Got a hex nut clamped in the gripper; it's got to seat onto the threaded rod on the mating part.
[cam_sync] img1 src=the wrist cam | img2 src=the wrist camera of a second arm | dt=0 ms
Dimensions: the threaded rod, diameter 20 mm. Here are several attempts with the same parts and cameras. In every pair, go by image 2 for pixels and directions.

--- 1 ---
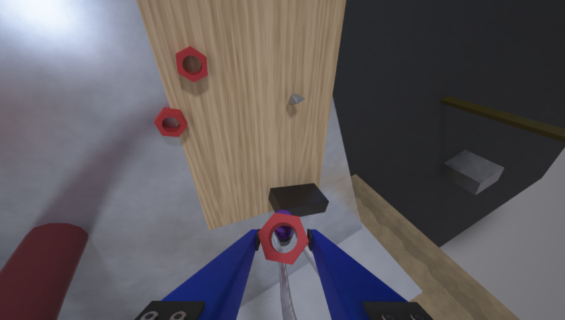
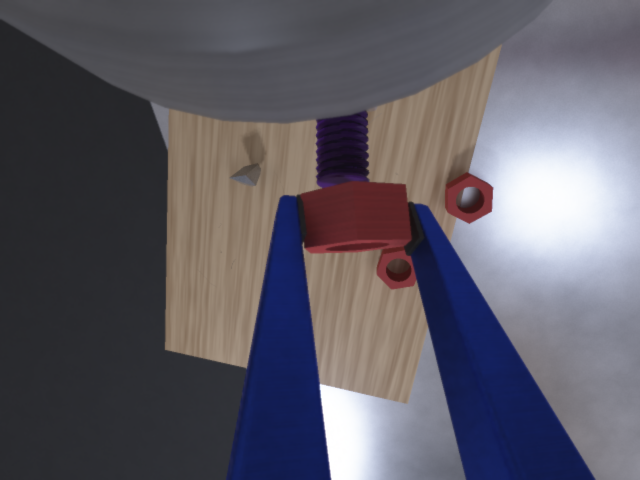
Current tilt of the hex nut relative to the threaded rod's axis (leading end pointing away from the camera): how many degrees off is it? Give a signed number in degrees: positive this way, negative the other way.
-1
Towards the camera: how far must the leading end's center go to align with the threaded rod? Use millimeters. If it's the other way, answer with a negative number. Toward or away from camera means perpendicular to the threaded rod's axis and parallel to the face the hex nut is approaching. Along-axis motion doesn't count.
-14.9
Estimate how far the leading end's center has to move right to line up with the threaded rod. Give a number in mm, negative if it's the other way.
-3.4
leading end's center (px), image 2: (352, 195)
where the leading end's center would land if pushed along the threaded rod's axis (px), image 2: (352, 171)

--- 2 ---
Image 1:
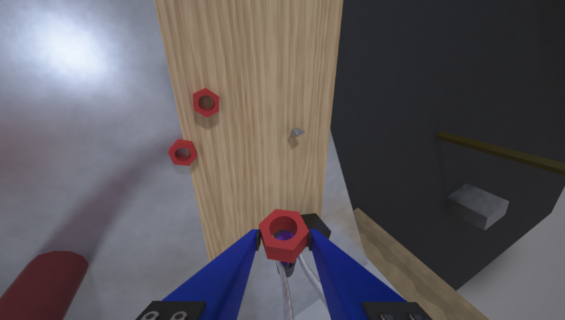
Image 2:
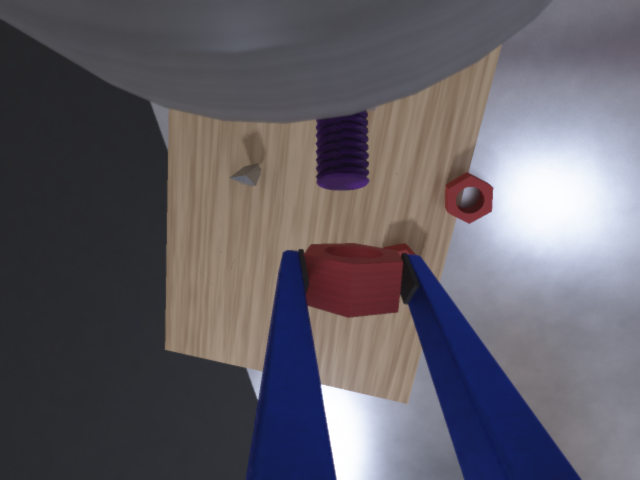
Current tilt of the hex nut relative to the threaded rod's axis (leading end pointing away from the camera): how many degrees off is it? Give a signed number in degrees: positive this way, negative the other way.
-18
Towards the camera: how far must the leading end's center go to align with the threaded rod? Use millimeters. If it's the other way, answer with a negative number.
-4.6
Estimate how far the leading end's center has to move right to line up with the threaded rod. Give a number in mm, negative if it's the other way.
-3.3
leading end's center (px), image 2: (353, 251)
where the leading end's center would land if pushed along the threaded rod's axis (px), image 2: (352, 180)

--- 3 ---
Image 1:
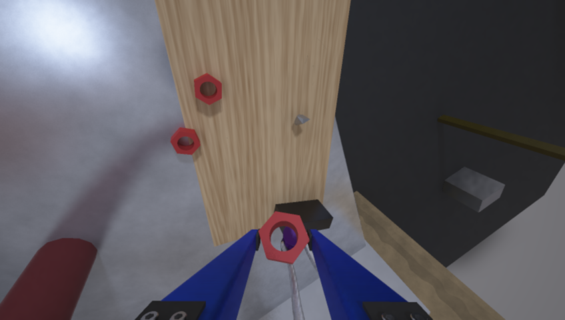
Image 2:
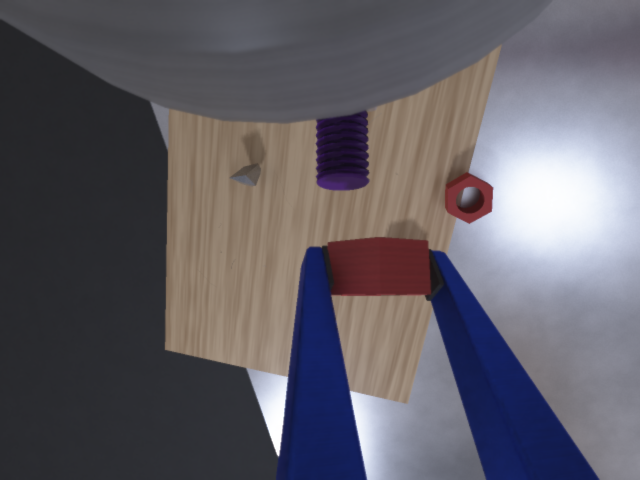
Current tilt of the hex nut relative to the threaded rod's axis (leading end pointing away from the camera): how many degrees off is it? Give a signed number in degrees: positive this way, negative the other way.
0
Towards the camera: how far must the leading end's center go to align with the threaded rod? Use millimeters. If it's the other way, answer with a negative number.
-4.7
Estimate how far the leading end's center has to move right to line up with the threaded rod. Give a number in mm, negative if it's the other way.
-11.3
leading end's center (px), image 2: (376, 244)
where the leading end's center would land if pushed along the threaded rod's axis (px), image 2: (374, 179)

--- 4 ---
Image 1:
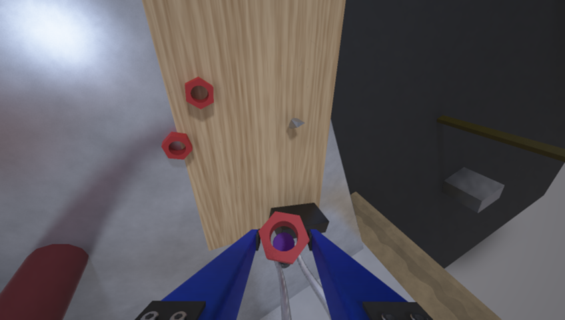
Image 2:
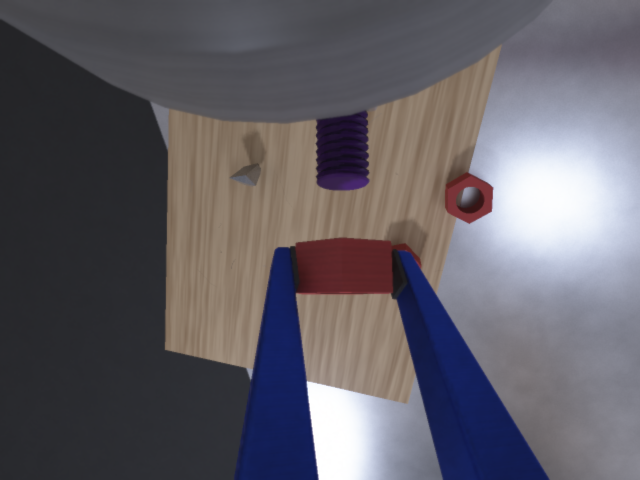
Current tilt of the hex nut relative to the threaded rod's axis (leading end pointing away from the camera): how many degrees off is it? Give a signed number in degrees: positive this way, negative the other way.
0
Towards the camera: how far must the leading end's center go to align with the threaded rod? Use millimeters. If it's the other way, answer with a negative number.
0.0
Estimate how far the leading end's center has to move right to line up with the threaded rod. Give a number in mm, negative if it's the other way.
0.0
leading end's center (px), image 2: (343, 245)
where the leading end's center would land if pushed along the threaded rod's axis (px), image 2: (342, 184)

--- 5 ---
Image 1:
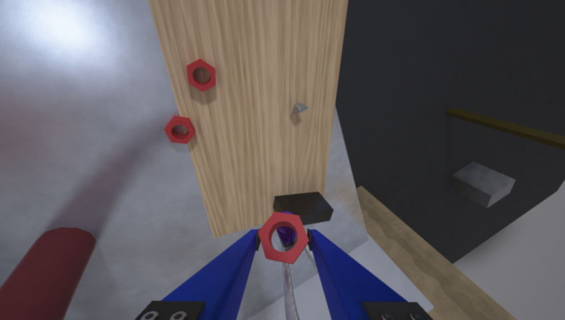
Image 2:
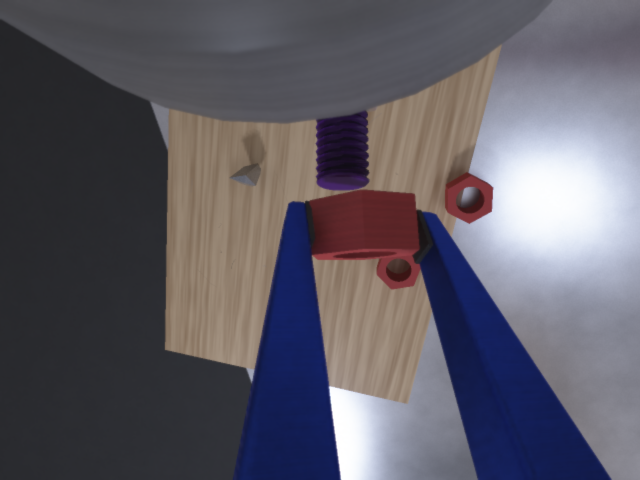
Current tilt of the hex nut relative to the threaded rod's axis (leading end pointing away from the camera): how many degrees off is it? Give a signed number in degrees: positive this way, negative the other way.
-1
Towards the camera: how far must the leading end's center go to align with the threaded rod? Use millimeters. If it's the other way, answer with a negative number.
-14.3
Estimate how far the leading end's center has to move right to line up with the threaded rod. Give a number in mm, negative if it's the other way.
-6.3
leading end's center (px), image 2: (361, 203)
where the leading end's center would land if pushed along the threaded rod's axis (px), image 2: (360, 171)

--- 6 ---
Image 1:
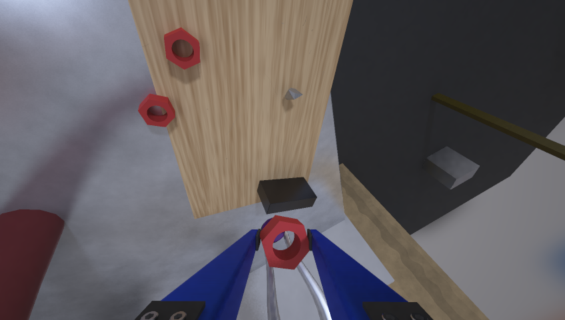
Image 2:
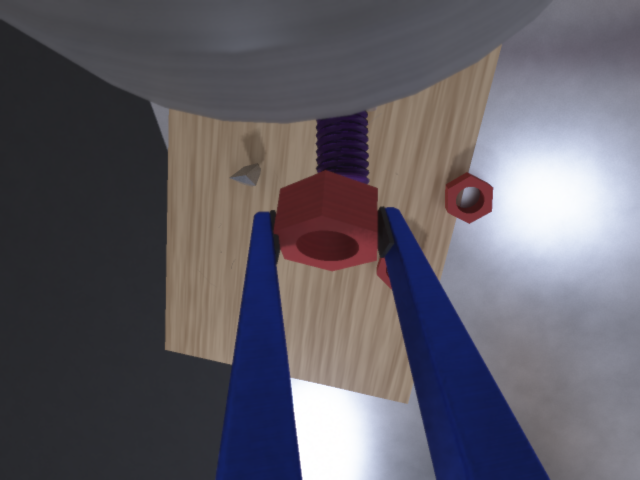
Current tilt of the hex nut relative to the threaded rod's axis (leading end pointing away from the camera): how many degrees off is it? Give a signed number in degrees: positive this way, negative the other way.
21
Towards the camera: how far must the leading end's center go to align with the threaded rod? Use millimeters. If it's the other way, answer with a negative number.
-7.1
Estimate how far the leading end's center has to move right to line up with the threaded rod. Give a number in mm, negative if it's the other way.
4.4
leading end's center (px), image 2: (330, 203)
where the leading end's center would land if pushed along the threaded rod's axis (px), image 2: (330, 178)
